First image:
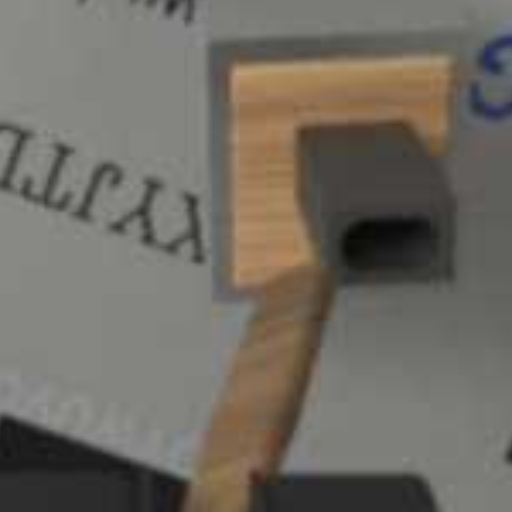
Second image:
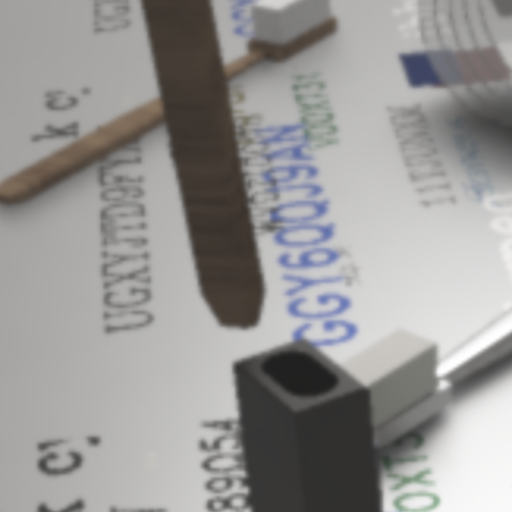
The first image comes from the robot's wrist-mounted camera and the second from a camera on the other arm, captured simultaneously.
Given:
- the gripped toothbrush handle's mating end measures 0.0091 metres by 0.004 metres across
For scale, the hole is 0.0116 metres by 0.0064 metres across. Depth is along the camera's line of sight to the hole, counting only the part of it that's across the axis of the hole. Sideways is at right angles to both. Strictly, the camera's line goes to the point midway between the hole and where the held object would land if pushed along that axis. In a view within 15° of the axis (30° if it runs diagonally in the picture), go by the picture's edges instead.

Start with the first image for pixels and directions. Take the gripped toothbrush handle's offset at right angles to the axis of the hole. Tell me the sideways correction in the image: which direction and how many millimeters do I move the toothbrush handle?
Right, 10 mm

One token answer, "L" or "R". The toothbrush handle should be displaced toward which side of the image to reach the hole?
R

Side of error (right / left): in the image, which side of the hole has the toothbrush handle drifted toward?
Left

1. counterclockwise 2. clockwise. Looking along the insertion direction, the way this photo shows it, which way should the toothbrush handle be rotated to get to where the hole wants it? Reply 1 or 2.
2

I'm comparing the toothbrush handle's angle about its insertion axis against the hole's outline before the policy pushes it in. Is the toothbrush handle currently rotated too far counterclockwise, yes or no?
Yes.

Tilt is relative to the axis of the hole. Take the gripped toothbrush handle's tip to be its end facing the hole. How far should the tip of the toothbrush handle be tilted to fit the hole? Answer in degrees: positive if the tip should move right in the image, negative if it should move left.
-10°

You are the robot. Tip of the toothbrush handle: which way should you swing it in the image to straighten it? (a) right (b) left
b

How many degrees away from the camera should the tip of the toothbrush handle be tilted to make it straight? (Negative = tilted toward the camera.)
-5°

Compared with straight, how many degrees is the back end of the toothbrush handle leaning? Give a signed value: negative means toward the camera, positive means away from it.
-5°
